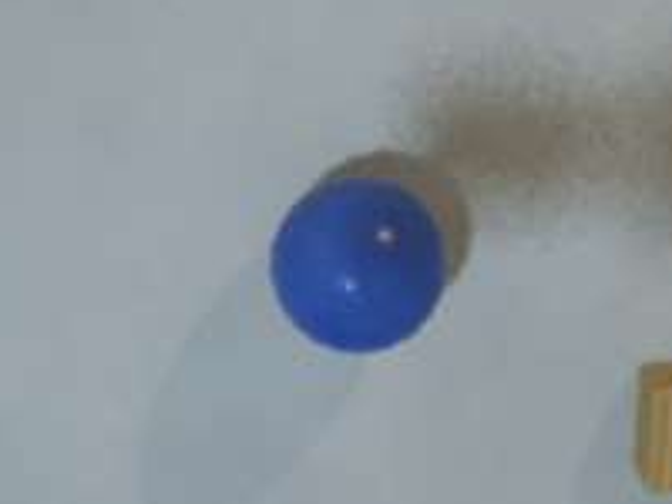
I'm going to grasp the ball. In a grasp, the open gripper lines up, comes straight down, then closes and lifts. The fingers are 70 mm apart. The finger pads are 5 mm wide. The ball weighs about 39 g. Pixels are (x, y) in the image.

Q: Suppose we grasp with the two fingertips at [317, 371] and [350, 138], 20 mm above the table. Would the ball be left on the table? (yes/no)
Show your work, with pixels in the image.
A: Way in: clear.
The fingers overlap it by 29 mm from their tips.
Width at the pads: 48 mm
Once gripped, the pads press on it about 10° from head-on.
Weight: about 39 g
Center of mass: [358, 265], 7 mm horizontally from the middle of where it's gripped
The pads can hold that.
Answer: no
